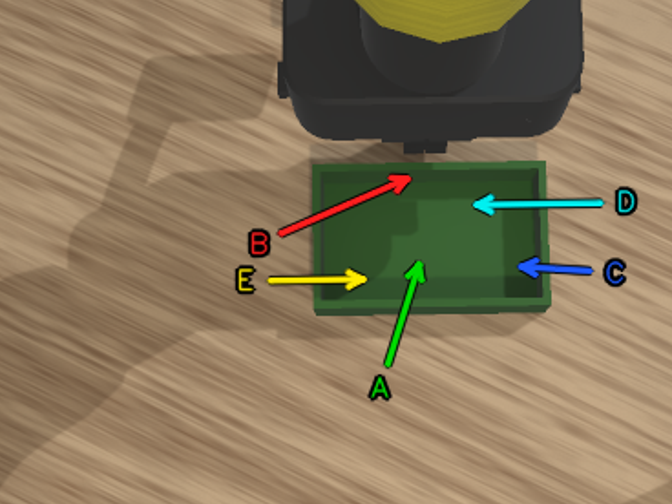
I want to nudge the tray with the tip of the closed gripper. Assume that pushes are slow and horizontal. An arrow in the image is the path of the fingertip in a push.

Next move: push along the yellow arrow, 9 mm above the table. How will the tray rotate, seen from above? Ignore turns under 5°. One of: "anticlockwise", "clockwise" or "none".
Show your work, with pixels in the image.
The push goes from (270, 280) to (362, 279).
In the image, it goes mostly right.
The center of mass is at (429, 241).
The push's line passes below the center of mass.
Pushing right, below the center of mass, turns it counterclockwise.
Answer: anticlockwise
